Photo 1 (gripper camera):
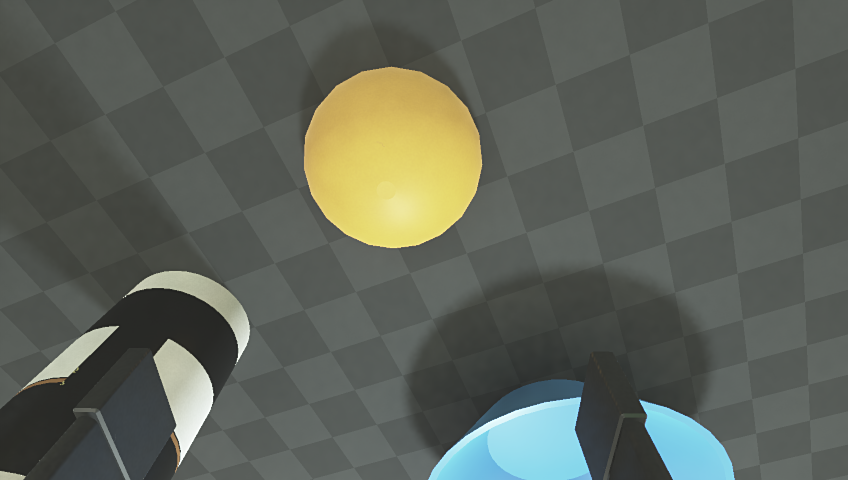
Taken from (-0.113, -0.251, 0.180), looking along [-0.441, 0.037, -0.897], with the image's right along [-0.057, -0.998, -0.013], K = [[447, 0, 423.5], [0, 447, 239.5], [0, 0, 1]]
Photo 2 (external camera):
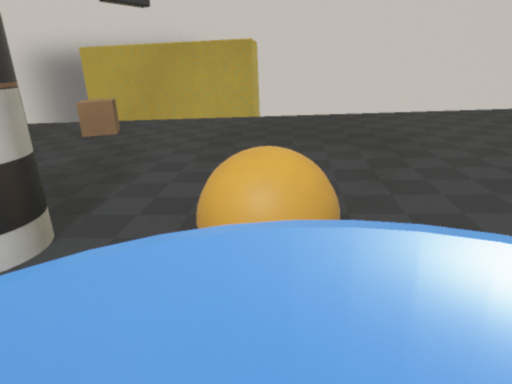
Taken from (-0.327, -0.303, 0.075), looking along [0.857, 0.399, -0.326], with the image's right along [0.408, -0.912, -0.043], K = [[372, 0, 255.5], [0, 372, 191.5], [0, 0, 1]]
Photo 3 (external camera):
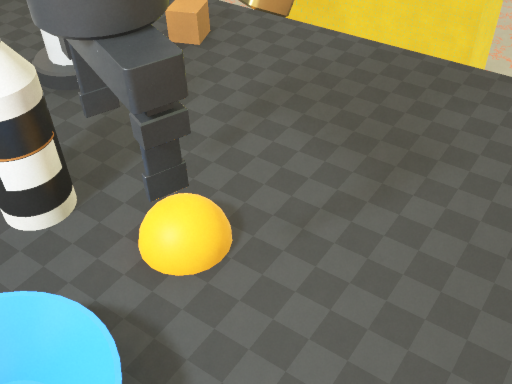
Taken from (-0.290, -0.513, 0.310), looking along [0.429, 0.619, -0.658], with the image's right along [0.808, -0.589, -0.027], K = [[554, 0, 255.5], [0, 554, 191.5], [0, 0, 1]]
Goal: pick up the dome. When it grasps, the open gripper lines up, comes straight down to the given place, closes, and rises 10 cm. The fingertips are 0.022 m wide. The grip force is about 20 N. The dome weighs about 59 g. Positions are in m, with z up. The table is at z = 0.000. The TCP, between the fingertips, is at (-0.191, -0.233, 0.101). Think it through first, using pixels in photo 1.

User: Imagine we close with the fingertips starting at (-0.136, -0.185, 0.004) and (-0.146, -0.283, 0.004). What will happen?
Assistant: Open fingertips: (258, 98) and (517, 110)
Their height above the table: 0.004 m
Way in: clear.
The fingers overlap it by 0.030 m from their tips.
Width at the pads: 0.067 m
Once gripped, the pads press on it about 20° from head-on.
Weight: about 59 g
Center of mass: (391, 170), 0.023 m horizontally from the middle of where it's gripped
The pads can hold that.
Answer: It's held firmly, and lifts cleanly.
